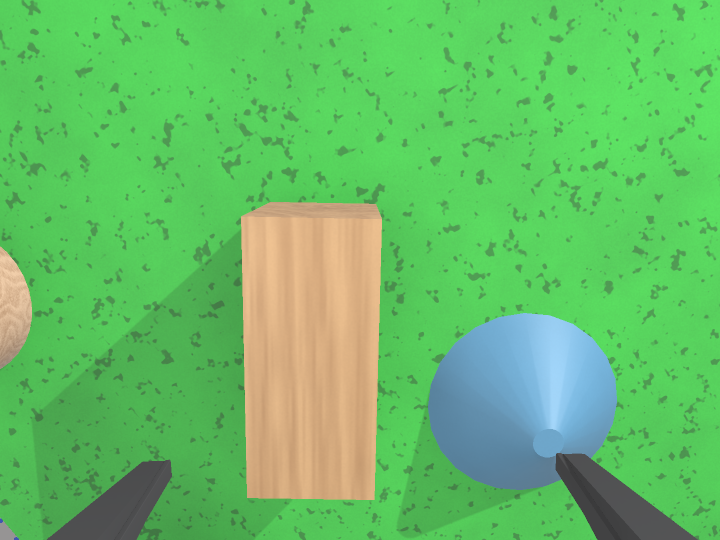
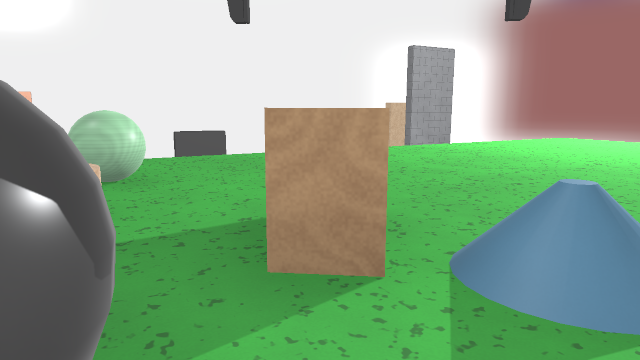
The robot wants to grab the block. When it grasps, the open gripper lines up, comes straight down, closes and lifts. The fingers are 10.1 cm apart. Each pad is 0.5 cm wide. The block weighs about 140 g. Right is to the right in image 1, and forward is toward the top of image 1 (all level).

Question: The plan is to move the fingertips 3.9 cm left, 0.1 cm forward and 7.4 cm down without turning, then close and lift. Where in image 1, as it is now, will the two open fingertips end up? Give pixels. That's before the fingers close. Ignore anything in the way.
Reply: (133, 365) and (391, 360)

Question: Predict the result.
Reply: It's held firmly, and lifts cleanly.

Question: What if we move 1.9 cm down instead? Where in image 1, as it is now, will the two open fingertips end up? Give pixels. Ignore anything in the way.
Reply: (192, 432) and (533, 426)

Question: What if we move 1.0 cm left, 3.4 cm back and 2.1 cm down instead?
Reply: (166, 532) and (492, 526)
